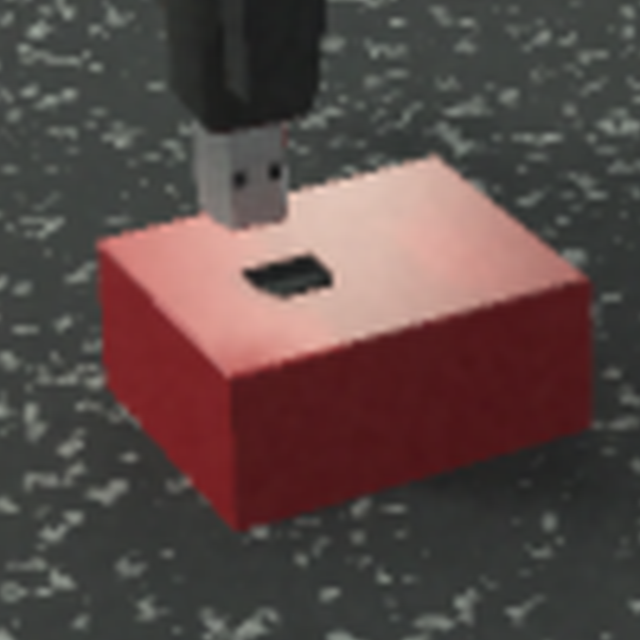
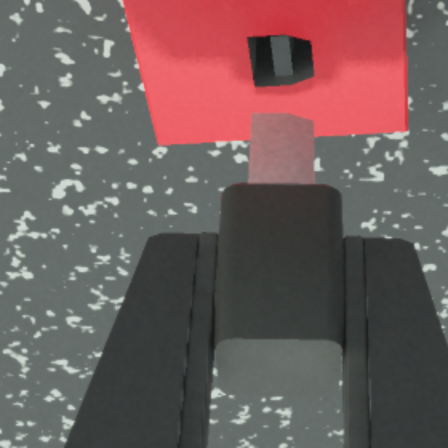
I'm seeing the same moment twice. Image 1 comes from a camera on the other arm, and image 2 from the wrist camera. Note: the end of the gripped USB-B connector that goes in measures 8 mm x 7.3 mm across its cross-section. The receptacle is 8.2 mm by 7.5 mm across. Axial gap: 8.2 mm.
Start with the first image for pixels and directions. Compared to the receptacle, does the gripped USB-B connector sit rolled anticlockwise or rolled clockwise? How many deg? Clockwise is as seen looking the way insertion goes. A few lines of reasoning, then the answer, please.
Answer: Across its tip, its midline runs from (210, 220) to (286, 204)
Matched to the receptacle, that would run from (211, 222) to (284, 202)
So it's rolled about 6° clockwise
Answer: clockwise, 6 deg
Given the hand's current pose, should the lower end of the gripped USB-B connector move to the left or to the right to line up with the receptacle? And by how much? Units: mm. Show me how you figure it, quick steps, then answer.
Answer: Tip at (248, 212), receptacle at (291, 277)
Gap along the axis ≈ 8.2 mm
Pushed straight in, it lands at (251, 286)
Its miss has a component of 40.5 px to the left
Scale that way ≈ 9.99 px/mm
Offset = 40.5 / 9.99 = 4.1 mm
Answer: right, 4.1 mm
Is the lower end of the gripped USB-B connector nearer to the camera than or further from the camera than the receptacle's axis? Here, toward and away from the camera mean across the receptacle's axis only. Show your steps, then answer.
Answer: The first image: tip at (248, 212), receptacle at (291, 277)
The second image: tip at (282, 135), receptacle at (281, 60)
Let g be the gap along the axis, d the offset away from the first image's camera, and s the offset to the right in the first image
s ≈ -4.1 mm
In the first image it looks 6.5 mm out along the axis: 0.88 g + 0.47 d = 6.5
In the second image it looks 0.3 mm across the axis (right is positive): -0.95 d + 0.31 s = 0.3
Solving: g = 8.3 mm, d = -1.7 mm
Answer: nearer
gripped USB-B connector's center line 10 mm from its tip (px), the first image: (242, 120)
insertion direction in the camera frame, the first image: [0.02, 0.95, 0.32]
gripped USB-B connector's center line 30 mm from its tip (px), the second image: (278, 354)
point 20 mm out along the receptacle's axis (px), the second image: (278, 185)
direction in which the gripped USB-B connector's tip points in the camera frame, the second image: [0.01, -0.73, 0.68]
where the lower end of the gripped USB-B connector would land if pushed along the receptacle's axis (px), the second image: (283, 87)
